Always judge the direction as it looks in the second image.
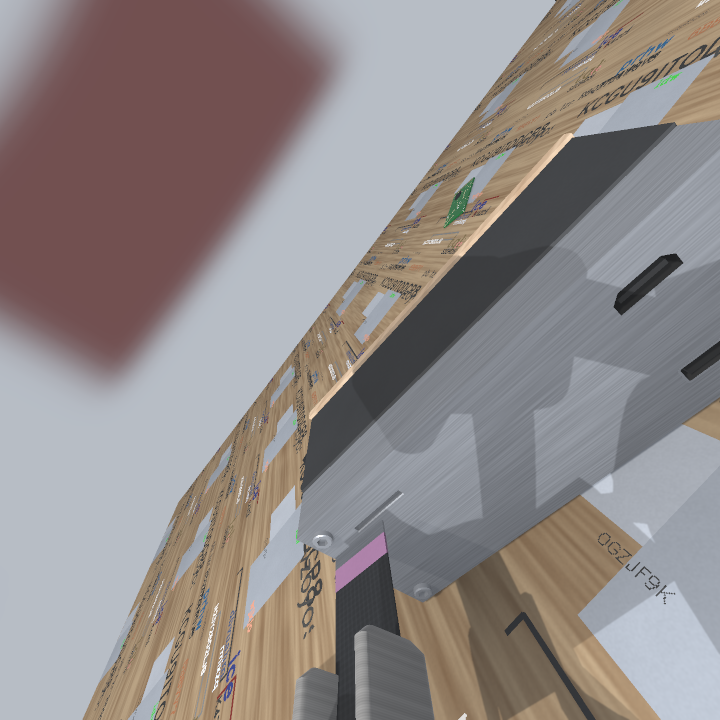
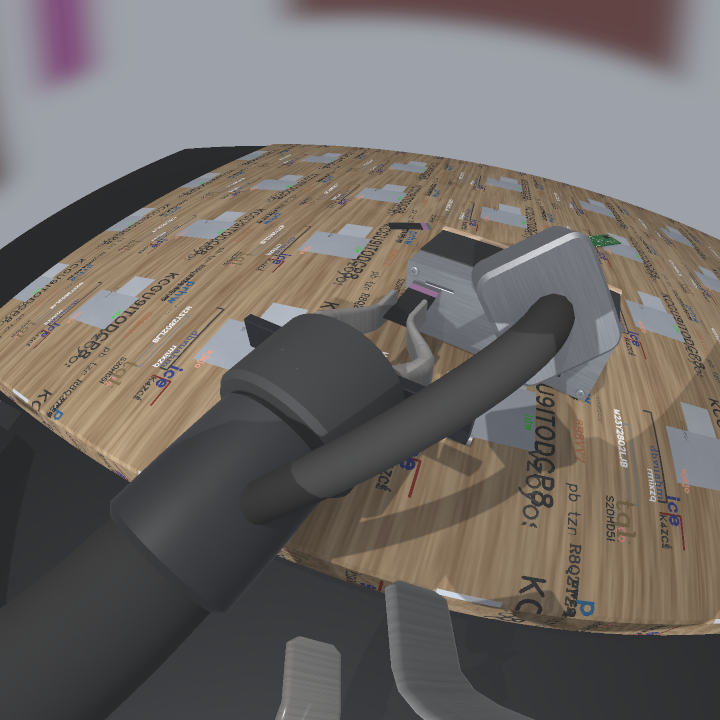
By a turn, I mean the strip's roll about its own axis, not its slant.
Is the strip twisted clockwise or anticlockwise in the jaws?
clockwise
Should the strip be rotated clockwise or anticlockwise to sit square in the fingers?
anticlockwise
